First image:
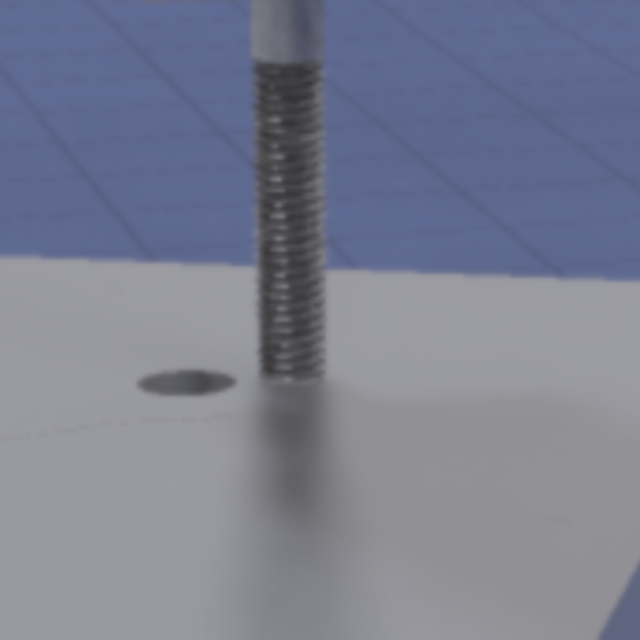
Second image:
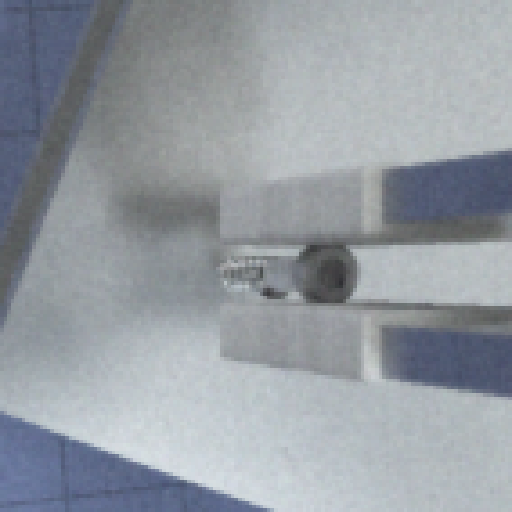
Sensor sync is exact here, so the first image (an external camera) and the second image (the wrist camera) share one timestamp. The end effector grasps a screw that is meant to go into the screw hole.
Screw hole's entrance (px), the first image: [186, 383]
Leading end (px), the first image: [291, 375]
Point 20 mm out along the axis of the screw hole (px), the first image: [179, 13]
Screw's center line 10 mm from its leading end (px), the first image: [289, 194]
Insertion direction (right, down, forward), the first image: [0.01, 0.99, 0.11]
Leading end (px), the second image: [232, 273]
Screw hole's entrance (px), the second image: [275, 277]
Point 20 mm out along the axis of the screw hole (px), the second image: [335, 286]
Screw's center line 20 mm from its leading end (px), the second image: [288, 273]
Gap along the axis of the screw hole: 0.2 mm
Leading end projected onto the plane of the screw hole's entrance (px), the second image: [231, 273]
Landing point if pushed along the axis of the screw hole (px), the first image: [291, 380]
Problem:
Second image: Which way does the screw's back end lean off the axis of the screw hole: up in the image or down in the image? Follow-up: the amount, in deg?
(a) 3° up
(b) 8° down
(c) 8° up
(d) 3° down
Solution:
a
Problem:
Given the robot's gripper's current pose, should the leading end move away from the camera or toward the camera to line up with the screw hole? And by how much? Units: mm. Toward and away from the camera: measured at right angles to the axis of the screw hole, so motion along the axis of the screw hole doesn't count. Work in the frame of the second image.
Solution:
5.6 mm away
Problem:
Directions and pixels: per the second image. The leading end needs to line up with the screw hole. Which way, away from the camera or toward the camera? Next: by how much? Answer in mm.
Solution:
5.6 mm away
